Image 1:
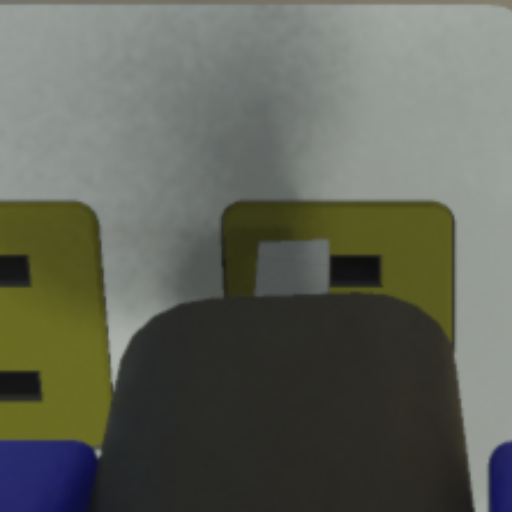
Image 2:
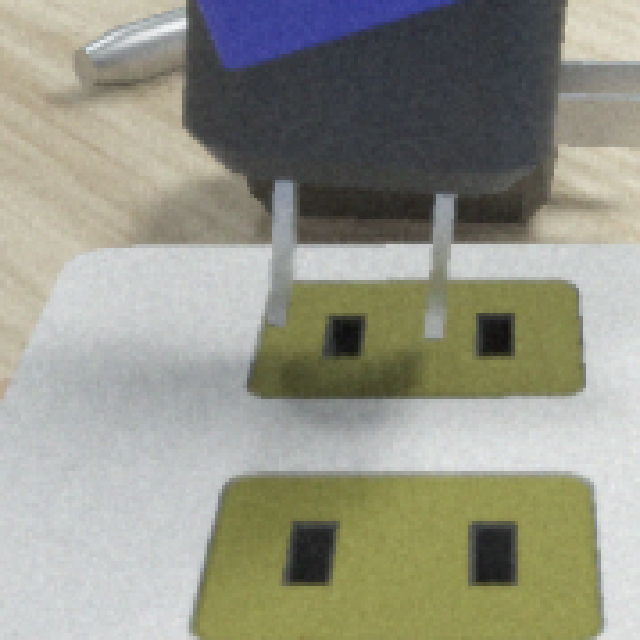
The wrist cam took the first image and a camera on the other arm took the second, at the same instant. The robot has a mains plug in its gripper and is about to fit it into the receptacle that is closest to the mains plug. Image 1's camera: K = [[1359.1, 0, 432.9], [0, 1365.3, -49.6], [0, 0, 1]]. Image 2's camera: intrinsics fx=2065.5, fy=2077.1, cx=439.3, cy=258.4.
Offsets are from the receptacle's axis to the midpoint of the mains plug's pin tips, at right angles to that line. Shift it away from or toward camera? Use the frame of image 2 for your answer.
Away
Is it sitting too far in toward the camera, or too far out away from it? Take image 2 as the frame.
Too far in toward the camera
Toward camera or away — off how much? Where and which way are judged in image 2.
3.4 mm toward the camera.
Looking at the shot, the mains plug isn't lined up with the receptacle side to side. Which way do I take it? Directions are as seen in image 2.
Right
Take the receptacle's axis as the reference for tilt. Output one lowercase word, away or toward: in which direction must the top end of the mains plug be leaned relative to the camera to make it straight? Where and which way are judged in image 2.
toward
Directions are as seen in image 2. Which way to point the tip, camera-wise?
Away from the camera.
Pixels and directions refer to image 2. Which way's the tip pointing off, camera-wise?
Toward the camera.
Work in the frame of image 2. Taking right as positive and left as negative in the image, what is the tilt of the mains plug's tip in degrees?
-5.8°
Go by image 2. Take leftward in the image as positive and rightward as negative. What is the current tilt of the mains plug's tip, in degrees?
5.8°
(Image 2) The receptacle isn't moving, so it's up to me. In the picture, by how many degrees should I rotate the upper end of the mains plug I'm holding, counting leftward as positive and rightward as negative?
5.8°
